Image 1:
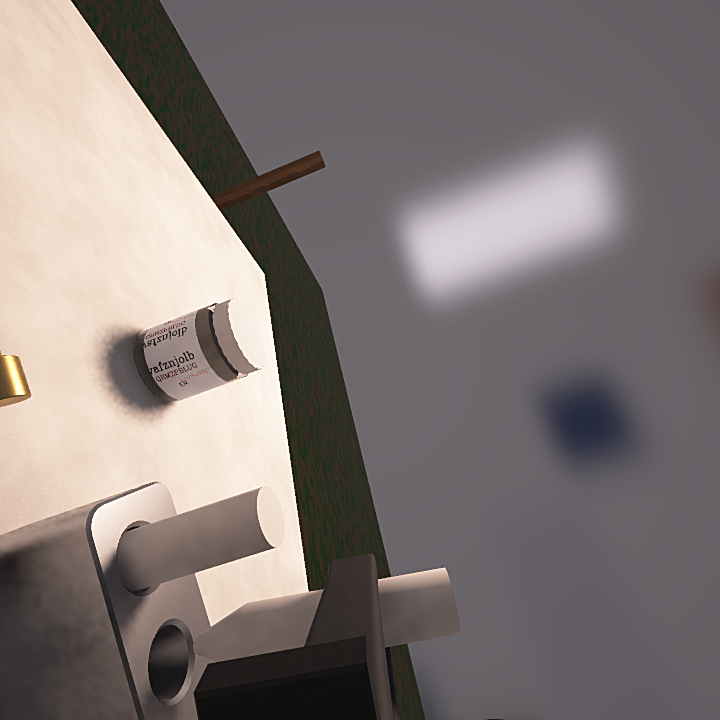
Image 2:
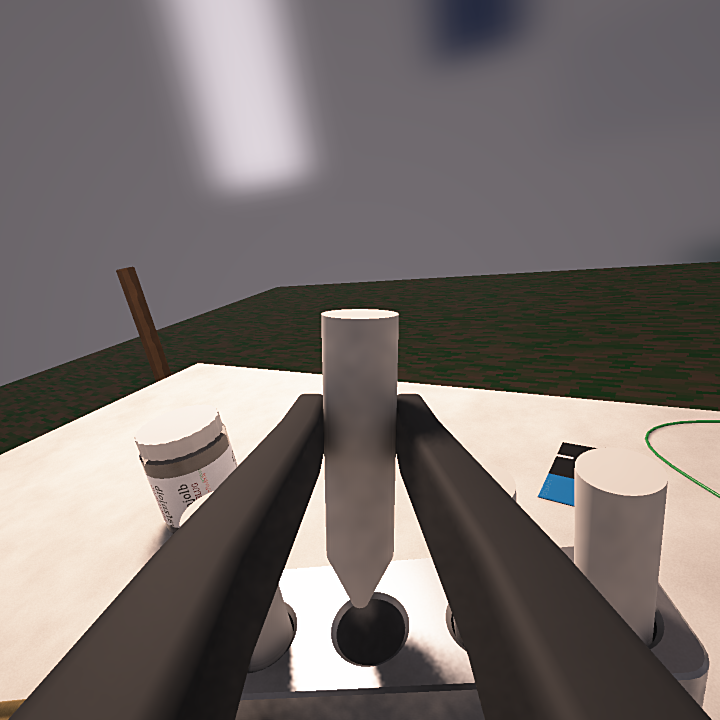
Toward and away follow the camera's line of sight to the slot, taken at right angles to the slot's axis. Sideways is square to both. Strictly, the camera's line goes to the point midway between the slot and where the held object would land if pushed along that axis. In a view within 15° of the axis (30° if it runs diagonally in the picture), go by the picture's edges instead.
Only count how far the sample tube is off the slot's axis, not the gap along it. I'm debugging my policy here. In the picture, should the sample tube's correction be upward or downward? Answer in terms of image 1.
Downward

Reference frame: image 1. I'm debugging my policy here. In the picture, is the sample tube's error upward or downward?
Upward

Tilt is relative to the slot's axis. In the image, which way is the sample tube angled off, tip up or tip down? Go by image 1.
Tip up

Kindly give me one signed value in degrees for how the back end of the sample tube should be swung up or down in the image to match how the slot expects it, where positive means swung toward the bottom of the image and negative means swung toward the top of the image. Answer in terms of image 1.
-5°

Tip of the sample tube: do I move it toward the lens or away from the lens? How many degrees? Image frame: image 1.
Away from the lens, 10°

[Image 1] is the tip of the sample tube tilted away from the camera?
no

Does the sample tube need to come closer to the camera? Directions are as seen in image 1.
Yes.

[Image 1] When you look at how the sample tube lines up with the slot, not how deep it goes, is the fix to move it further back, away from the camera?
No

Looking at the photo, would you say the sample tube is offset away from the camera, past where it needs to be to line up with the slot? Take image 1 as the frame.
Yes
